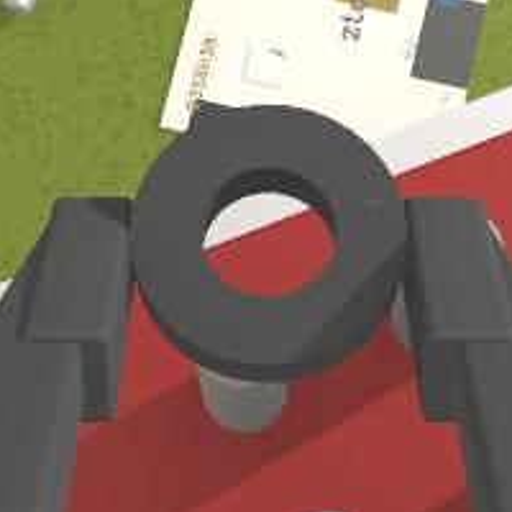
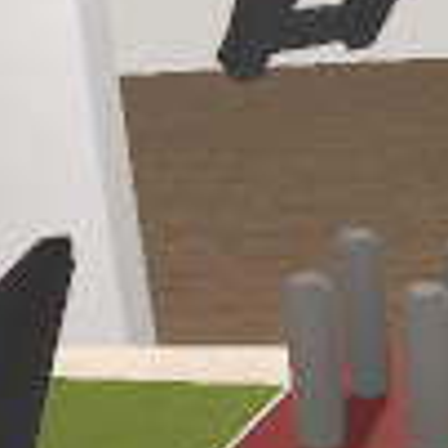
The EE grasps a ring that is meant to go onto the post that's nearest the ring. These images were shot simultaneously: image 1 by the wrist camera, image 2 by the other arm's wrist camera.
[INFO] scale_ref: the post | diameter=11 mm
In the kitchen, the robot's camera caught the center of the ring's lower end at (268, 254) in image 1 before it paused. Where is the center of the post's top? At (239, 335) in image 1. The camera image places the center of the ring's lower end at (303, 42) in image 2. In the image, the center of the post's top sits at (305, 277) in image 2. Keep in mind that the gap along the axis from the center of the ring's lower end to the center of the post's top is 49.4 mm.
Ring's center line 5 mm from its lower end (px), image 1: (268, 234)
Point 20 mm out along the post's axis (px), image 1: (235, 297)
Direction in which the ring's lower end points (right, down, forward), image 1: [0.00, 0.38, 0.93]
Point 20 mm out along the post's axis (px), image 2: (295, 186)
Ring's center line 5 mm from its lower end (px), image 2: (298, 17)
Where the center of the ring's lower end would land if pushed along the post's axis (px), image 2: (325, 275)
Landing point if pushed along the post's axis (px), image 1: (270, 357)
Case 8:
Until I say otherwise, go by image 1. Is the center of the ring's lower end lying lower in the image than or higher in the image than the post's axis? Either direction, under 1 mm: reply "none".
Lower
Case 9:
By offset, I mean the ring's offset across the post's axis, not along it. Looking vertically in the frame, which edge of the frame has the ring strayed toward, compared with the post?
The bottom edge
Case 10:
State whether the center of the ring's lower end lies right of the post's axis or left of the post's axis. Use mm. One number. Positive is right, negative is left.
+3.6
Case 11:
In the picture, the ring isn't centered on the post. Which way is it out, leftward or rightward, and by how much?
Rightward, 3.6 mm
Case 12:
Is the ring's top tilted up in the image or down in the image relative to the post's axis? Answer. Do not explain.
Up
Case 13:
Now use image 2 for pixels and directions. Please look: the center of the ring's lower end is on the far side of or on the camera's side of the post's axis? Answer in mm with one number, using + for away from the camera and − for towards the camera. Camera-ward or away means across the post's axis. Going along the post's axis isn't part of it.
+0.4
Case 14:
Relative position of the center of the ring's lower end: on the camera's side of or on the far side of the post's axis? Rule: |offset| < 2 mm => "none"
none
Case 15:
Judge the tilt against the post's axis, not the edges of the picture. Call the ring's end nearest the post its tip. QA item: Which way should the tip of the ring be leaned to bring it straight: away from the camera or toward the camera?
The tip should be leaned 5.0° away from the camera.
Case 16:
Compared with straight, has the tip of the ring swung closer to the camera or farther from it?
closer
